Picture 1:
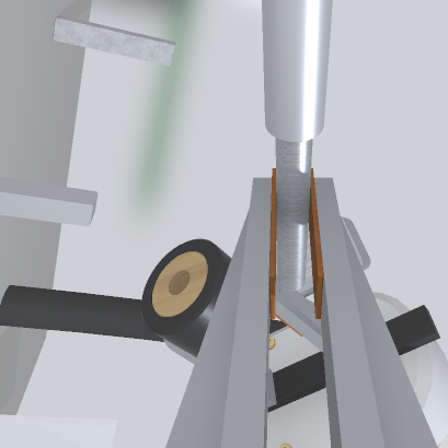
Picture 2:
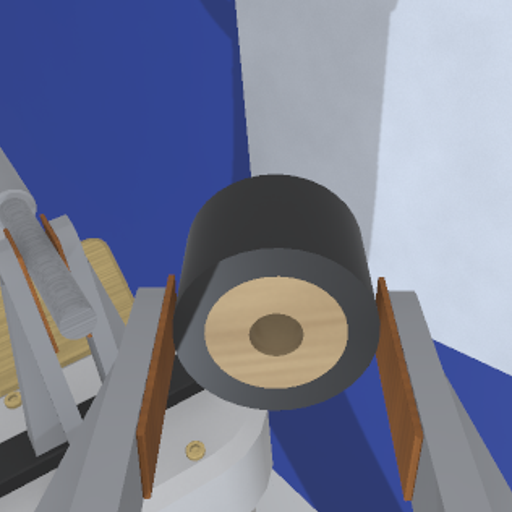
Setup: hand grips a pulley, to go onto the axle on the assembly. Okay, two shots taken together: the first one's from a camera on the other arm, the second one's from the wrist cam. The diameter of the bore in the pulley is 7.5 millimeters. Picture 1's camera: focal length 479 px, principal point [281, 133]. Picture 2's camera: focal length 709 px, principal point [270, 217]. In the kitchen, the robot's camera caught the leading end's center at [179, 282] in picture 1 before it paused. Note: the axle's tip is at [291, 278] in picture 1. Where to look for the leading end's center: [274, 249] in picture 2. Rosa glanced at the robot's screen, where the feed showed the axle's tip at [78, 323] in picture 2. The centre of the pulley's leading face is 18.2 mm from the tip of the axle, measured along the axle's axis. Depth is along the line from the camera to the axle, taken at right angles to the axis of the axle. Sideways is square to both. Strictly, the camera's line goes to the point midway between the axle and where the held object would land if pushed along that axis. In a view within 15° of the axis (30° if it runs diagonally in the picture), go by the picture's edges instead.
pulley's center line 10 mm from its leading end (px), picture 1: [200, 297]
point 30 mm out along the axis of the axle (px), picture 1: [289, 342]
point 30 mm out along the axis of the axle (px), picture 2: [144, 436]
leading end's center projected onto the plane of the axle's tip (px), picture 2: [222, 203]
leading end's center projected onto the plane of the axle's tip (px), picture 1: [169, 241]

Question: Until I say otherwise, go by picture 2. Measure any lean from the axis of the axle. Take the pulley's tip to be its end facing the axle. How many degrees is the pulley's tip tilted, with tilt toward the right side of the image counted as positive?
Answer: 27.2°

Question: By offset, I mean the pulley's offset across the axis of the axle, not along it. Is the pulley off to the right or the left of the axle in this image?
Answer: The right

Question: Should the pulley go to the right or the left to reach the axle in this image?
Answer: The left

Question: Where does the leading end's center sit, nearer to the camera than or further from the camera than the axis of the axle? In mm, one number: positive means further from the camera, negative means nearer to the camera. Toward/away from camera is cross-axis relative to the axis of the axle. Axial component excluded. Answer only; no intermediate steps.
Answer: -1
